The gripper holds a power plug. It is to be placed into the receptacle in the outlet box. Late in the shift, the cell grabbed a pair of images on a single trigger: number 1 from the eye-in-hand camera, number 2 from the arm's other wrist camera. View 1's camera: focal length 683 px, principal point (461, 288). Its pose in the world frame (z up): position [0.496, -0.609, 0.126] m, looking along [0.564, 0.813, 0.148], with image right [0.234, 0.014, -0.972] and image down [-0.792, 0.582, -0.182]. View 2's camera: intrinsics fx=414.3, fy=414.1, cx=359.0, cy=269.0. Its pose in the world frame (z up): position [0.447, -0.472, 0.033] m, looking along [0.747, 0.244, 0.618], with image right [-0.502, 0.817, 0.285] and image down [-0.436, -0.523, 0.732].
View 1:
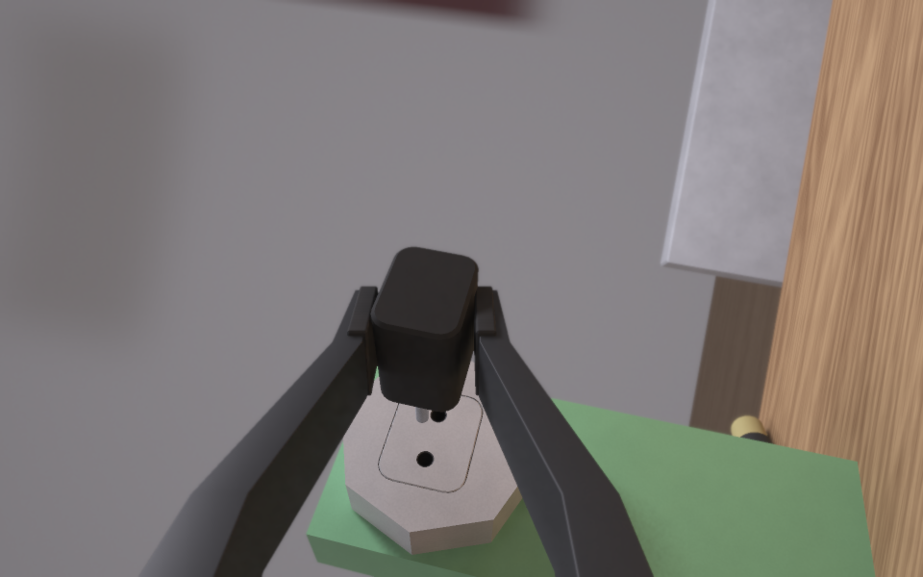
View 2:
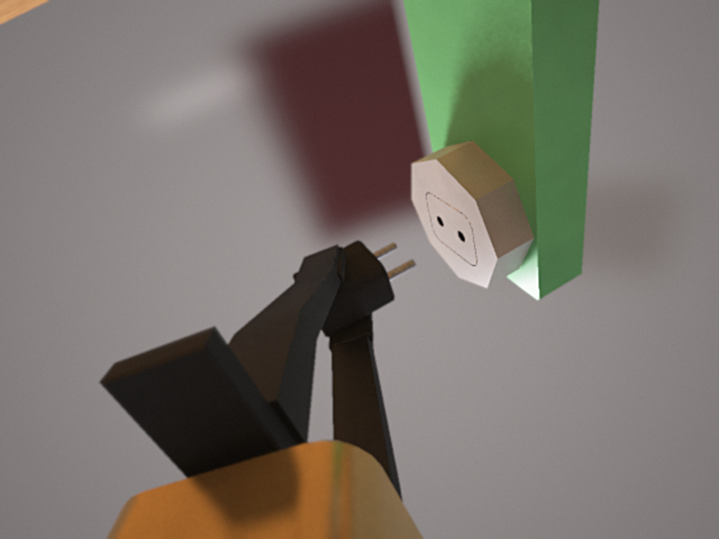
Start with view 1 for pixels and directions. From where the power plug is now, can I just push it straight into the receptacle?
Yes. It's lined up and straight, so guide it straight in.

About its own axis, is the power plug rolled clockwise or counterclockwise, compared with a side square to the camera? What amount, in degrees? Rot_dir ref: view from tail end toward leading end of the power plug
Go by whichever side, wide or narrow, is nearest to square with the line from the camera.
clockwise, 17°

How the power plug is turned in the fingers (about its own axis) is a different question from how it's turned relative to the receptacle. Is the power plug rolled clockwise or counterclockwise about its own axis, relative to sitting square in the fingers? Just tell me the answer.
clockwise

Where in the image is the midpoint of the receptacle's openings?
(432, 436)

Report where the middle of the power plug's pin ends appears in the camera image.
(429, 394)

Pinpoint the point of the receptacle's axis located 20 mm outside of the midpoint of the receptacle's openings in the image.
(430, 408)

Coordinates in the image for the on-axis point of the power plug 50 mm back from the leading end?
(426, 300)

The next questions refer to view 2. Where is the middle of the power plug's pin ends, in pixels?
(404, 253)

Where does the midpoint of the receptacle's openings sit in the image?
(450, 228)

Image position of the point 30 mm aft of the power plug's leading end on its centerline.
(353, 281)

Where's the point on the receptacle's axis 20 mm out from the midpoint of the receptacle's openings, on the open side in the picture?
(418, 246)

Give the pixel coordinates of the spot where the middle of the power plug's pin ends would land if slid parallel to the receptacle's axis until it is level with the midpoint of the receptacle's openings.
(450, 228)

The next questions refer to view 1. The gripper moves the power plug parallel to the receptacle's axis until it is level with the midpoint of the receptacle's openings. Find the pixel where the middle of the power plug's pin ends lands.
(431, 435)
